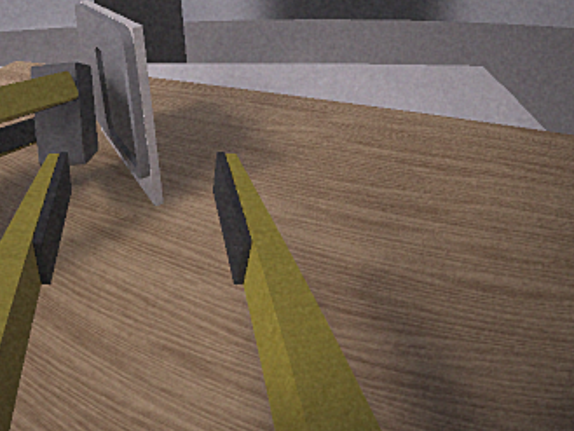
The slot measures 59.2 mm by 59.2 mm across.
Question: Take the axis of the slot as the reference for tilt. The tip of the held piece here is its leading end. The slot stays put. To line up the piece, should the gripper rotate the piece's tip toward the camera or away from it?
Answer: Rotate the tip 19° away from the camera.
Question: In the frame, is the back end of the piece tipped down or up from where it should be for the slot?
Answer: up
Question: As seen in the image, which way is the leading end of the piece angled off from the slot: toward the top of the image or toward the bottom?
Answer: bottom
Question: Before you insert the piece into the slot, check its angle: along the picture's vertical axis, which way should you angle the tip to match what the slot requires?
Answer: Up
